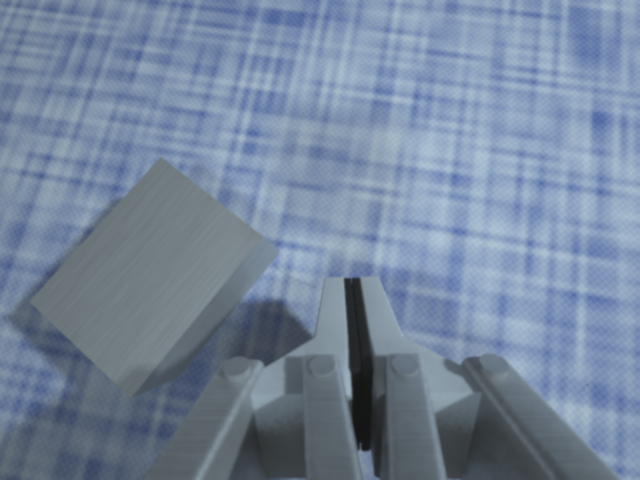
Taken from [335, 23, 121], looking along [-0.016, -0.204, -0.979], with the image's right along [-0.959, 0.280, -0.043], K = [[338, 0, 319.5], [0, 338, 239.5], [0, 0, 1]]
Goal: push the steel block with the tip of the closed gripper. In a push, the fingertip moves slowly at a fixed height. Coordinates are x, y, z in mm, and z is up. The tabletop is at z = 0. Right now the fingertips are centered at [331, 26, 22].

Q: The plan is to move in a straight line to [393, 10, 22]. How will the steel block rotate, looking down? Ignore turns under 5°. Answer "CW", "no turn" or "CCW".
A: CW

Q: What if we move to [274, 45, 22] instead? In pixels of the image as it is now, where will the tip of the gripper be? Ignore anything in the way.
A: [572, 324]

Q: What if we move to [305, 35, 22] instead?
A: [451, 317]
